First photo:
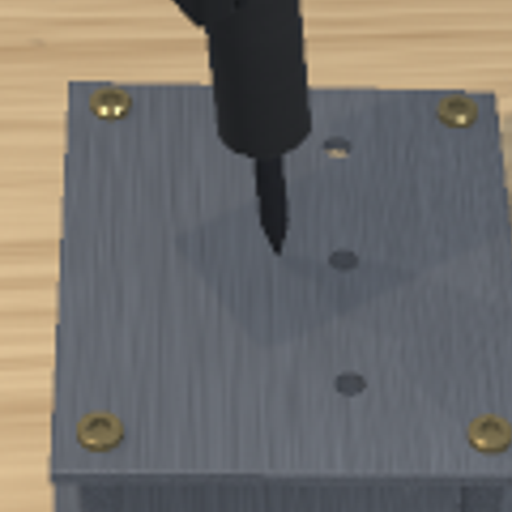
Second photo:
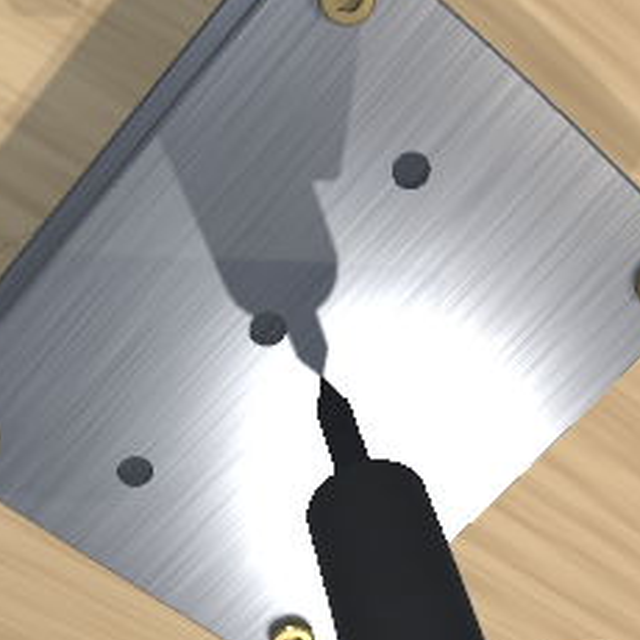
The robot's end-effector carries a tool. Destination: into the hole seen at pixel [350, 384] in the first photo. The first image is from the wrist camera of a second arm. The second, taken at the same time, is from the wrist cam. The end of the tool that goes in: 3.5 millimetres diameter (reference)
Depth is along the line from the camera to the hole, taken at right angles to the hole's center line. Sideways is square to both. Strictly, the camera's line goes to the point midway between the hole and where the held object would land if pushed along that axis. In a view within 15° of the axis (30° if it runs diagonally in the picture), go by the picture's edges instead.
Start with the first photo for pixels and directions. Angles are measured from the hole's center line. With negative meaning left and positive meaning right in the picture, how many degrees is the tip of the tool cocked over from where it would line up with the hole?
7°

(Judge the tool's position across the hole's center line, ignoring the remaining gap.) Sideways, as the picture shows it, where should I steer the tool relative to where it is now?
Further right

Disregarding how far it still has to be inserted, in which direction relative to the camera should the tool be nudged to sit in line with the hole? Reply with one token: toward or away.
toward

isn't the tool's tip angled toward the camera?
yes
